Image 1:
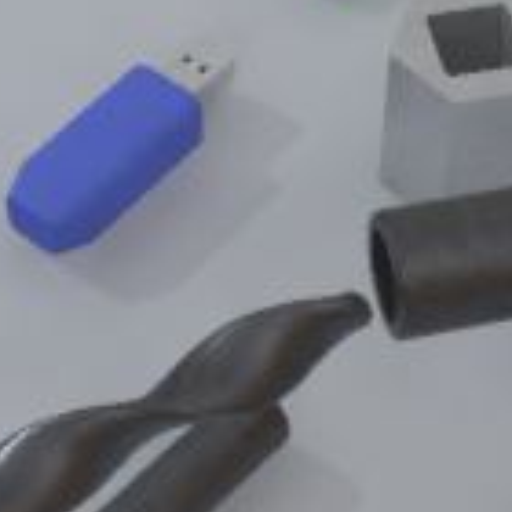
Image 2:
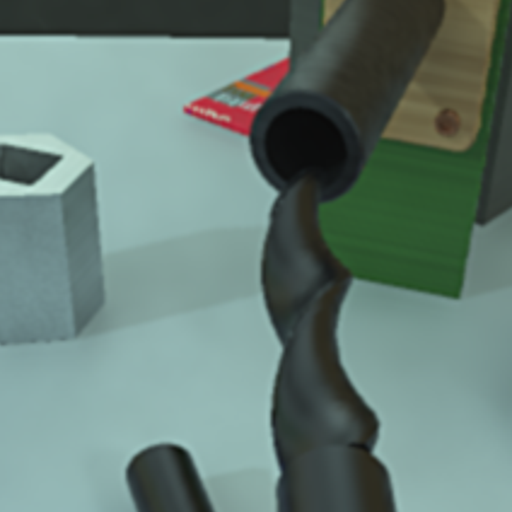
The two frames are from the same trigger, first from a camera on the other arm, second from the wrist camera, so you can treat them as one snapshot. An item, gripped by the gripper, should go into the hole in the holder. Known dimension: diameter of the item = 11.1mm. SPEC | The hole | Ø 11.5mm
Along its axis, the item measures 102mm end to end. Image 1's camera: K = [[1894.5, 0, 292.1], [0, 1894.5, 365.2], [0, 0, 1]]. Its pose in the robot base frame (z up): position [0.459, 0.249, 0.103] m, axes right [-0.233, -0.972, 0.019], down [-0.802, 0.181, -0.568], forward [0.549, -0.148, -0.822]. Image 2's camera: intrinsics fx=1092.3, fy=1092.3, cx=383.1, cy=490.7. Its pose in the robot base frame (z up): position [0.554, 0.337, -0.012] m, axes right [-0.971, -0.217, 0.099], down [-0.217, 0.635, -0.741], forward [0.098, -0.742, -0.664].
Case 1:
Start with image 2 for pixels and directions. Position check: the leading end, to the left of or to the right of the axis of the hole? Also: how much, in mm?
0.4 mm left
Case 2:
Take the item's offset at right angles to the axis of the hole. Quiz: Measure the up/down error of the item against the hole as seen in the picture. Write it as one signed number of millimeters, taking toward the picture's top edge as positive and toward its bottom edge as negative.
-5.4 mm
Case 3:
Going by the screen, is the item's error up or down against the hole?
The error is down on the screen.
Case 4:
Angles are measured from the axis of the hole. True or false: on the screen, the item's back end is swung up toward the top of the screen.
False
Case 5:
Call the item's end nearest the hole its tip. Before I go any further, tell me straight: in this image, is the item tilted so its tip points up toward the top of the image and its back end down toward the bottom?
Yes
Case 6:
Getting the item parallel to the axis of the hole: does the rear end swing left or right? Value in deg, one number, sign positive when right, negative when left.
-19
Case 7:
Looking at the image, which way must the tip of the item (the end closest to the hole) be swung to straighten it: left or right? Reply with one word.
right
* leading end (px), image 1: [354, 310]
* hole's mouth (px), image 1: [384, 276]
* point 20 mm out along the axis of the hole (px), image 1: [218, 307]
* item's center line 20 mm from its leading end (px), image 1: [212, 384]
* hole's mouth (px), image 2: [305, 149]
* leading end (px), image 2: [297, 198]
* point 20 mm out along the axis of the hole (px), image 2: [260, 217]
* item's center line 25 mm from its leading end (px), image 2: [310, 302]
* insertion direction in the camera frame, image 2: [0.21, -0.64, 0.74]
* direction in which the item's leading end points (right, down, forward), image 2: [-0.12, -0.68, 0.73]
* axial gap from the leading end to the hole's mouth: 3.5 mm
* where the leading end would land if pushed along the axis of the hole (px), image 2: [304, 187]
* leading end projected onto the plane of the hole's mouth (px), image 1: [381, 304]
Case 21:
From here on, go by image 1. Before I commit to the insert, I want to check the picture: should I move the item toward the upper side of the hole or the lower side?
Move it toward the upper side in the picture.
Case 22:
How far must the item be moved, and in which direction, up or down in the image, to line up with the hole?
3.2 mm up
